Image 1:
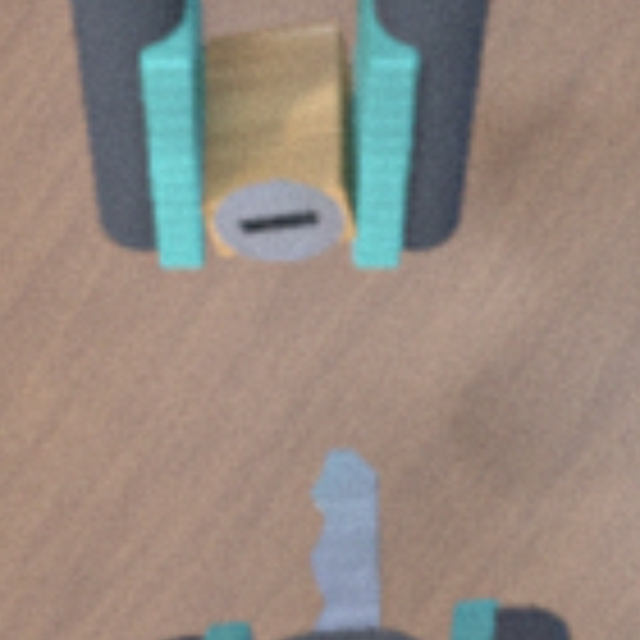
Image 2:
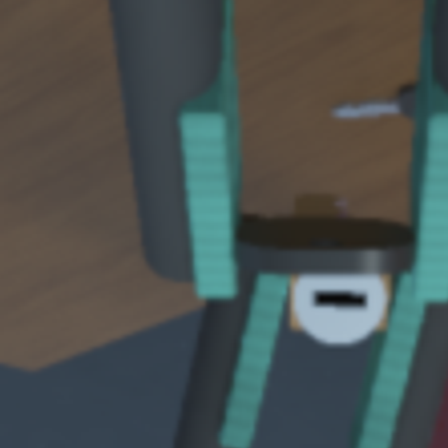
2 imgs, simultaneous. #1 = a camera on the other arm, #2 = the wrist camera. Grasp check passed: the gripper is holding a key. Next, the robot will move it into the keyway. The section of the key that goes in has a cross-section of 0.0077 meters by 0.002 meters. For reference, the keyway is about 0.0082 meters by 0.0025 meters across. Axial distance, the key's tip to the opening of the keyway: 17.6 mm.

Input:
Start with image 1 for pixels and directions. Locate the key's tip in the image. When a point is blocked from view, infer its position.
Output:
[341, 454]

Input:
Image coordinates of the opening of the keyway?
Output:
[279, 222]

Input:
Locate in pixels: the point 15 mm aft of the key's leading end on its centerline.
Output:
[342, 585]

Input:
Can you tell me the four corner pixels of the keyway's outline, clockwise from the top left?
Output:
[238, 220], [315, 209], [320, 224], [243, 234]

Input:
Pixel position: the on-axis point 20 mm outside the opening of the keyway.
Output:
[278, 386]

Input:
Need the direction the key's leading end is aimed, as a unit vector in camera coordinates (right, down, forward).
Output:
[0.01, -0.81, 0.59]

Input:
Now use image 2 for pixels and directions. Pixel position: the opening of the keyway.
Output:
[339, 299]

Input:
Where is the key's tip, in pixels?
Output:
[322, 200]

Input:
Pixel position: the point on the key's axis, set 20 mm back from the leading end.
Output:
[323, 227]

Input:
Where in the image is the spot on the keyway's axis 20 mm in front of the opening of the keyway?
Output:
[340, 333]

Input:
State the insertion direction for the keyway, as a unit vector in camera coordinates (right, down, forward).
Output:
[0.02, -0.24, 0.97]

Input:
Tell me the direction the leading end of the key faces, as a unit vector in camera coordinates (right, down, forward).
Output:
[0.01, -0.24, 0.97]

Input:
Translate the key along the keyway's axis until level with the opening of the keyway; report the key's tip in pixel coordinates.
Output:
[323, 179]

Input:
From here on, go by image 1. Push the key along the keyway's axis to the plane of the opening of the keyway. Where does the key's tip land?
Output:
[338, 315]

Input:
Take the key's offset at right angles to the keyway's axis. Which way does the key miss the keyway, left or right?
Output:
right

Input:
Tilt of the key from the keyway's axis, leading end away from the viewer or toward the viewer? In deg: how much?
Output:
0 degrees

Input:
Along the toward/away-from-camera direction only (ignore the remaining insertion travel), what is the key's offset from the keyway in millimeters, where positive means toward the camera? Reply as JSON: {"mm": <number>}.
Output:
{"mm": -17}

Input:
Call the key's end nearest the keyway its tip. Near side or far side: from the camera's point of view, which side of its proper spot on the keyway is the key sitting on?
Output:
Far side
